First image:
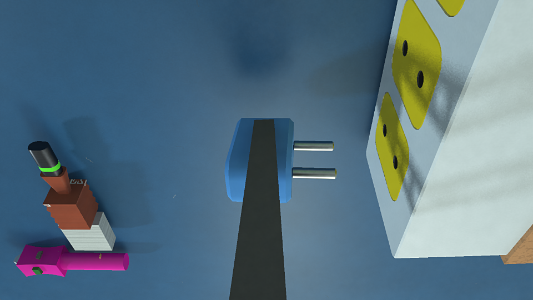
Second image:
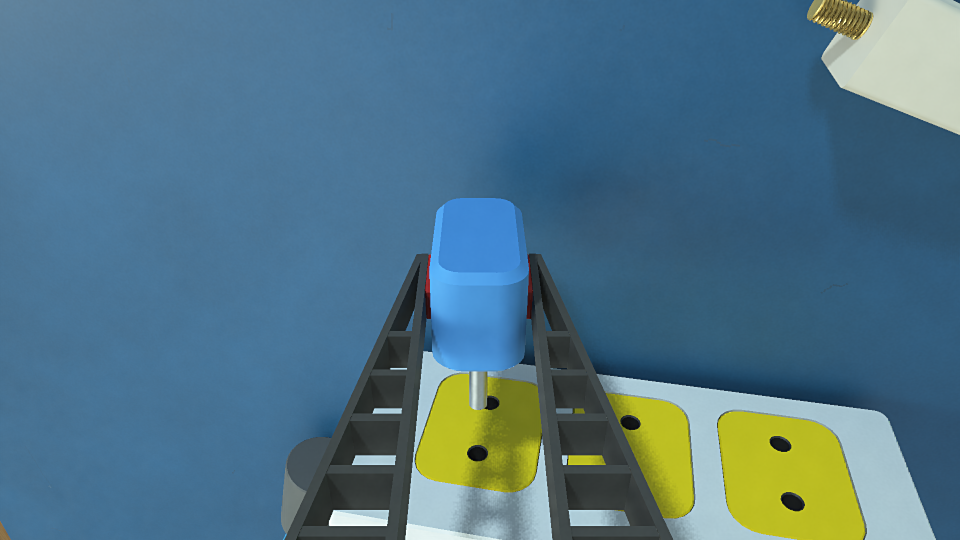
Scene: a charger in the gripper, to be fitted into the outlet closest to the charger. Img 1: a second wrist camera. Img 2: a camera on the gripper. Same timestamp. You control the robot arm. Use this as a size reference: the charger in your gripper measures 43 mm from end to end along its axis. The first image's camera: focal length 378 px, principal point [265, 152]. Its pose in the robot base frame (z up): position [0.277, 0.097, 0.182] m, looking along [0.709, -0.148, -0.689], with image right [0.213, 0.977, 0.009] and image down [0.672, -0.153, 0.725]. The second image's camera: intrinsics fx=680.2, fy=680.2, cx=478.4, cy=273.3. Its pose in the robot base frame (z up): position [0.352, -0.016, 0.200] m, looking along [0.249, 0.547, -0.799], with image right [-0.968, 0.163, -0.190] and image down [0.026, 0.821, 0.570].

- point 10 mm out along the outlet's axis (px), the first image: [365, 146]
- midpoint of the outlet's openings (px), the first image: [389, 145]

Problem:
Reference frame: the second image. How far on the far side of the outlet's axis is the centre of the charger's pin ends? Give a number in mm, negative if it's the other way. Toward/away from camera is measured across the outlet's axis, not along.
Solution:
-5.8

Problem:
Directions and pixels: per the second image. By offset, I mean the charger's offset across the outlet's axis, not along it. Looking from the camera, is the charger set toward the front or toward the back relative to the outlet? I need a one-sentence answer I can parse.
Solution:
It is set toward the front.
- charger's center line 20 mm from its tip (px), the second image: [478, 315]

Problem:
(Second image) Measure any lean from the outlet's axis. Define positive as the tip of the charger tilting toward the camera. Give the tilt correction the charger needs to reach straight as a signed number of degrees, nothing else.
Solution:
-5

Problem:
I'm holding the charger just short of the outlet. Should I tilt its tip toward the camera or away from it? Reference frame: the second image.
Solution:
Away from the camera.

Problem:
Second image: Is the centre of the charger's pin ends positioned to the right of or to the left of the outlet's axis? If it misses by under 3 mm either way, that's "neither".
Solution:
neither

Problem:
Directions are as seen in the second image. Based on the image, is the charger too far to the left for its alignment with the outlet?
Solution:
Yes
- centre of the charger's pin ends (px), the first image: [334, 159]
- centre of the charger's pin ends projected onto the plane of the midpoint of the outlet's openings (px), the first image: [393, 157]

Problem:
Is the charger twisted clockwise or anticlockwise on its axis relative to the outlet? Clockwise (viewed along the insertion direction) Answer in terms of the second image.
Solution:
anticlockwise

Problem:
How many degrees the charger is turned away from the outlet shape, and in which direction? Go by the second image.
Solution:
11° counterclockwise
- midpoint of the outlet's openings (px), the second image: [484, 426]
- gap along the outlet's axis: 23.9 mm
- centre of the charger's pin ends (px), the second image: [478, 380]
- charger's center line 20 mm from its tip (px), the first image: [286, 158]
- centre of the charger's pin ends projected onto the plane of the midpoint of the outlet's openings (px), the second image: [478, 443]

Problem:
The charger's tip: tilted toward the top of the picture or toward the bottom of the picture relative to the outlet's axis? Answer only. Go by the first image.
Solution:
down

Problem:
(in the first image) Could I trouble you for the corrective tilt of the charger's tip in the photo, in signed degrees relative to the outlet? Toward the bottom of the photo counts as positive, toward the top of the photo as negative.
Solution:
-3°

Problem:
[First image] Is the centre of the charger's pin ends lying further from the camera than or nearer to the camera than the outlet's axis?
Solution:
nearer

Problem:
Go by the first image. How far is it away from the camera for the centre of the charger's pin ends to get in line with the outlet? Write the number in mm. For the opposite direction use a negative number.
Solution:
3.7
